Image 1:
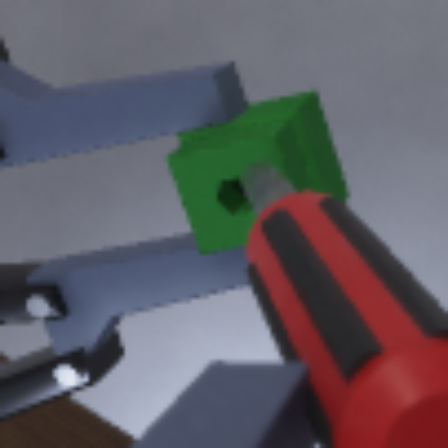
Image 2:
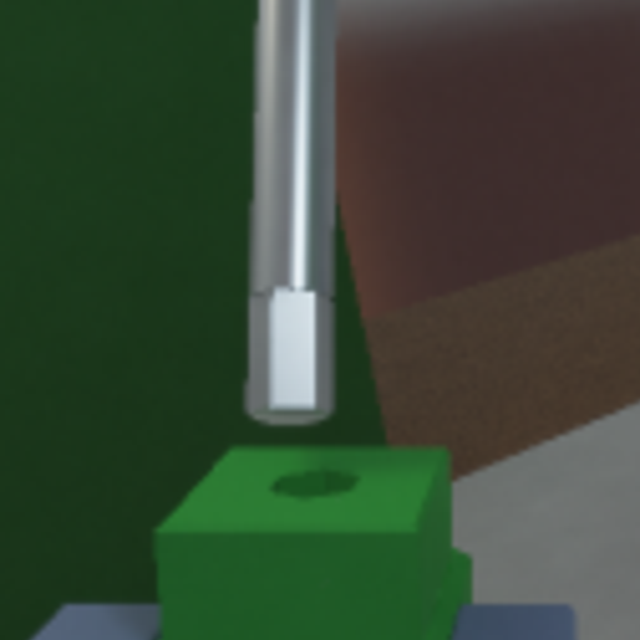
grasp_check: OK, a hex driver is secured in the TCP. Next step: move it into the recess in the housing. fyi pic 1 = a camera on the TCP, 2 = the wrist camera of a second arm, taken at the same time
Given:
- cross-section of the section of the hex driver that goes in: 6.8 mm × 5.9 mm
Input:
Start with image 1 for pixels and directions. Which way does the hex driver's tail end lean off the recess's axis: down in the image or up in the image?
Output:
up
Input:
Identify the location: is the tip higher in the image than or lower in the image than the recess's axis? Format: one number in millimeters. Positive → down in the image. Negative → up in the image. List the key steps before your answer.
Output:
Tip at (260, 177), recess at (236, 196)
Gap along the axis ≈ 3.4 mm
Pushed straight in, it lands at (266, 171)
Its miss has a component of 25.4 px up in the image
Scale that way ≈ 5.41 px/mm
Offset = 25.4 / 5.41 = 4.7 mm
=> -4.7
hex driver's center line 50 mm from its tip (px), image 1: (305, 245)
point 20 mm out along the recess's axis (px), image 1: (193, 240)
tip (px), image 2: (289, 418)
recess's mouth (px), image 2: (315, 483)
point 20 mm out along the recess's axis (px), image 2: (303, 227)
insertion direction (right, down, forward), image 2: [0.00, 0.98, 0.21]
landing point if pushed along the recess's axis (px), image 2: (291, 458)
